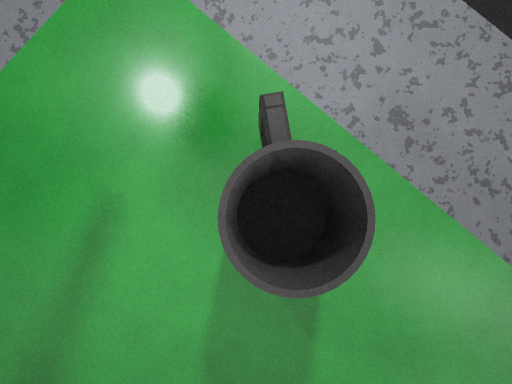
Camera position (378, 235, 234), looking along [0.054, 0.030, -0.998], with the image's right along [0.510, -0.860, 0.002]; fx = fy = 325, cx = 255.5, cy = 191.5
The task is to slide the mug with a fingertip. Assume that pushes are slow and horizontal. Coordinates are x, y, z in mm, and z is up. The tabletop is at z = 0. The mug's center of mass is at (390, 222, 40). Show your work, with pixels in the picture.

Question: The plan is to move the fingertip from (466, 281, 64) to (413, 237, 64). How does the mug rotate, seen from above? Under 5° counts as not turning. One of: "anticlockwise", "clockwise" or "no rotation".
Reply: Center of mass: (284, 205)
Path: (263, 29) to (285, 153)
Looking along the push, its line passes 3 mm left of the center of mass.
That leaves almost no lever to turn it.
Answer: no rotation
